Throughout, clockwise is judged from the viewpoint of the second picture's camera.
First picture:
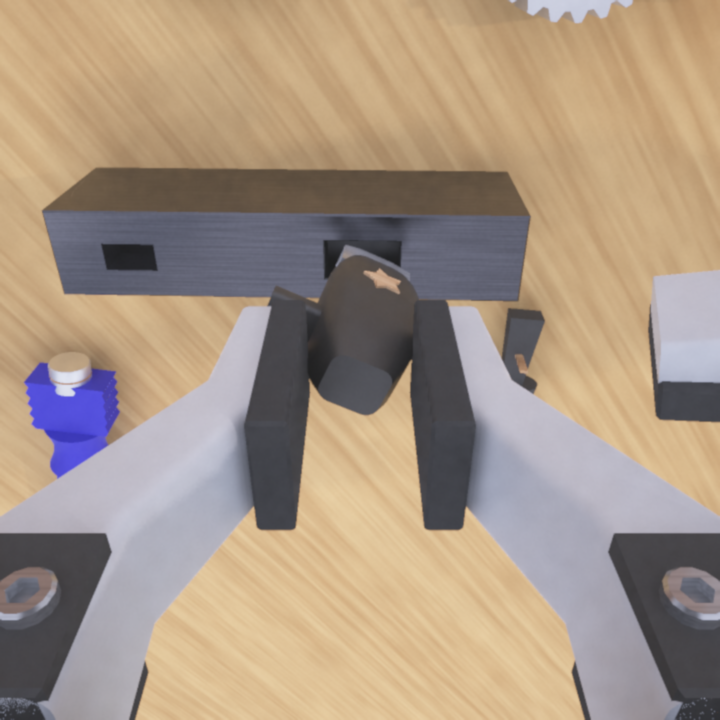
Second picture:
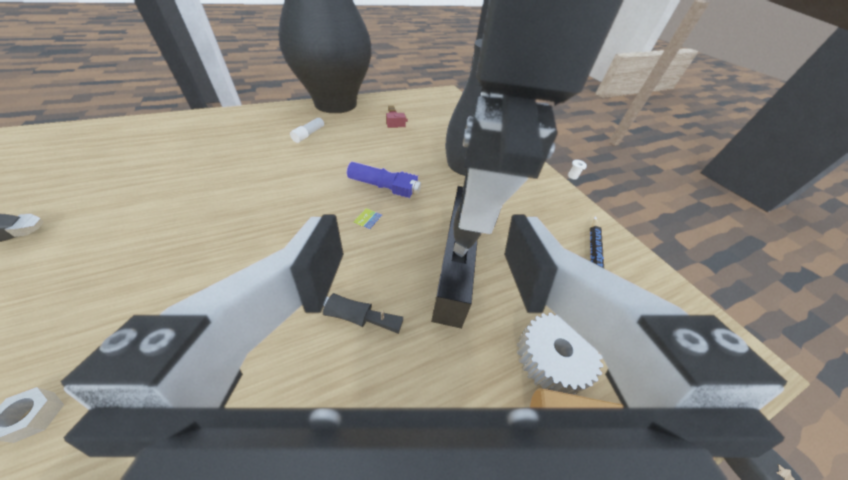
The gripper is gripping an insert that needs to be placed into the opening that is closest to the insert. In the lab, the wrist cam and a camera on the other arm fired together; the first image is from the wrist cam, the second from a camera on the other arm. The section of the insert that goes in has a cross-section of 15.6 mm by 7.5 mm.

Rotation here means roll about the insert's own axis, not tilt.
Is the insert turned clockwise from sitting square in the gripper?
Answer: yes
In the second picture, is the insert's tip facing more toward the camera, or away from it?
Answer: away
